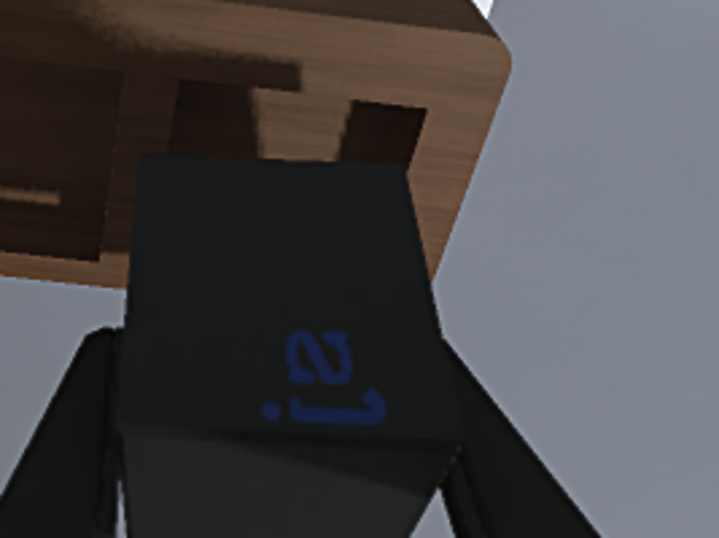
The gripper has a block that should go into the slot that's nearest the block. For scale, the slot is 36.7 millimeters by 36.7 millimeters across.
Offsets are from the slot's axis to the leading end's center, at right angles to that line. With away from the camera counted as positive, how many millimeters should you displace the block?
2 mm
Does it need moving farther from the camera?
Yes.
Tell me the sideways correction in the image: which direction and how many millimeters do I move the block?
Right, 4 mm
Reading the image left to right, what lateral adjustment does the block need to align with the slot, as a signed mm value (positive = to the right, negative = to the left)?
+4 mm
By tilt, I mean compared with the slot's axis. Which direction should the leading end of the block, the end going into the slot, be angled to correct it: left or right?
left
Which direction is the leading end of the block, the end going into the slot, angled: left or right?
right
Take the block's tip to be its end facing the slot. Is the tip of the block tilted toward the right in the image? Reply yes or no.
yes
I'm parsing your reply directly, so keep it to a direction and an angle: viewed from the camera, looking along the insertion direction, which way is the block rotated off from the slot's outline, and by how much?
counterclockwise 7.2°
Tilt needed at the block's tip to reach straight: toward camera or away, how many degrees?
Away, 13.8°
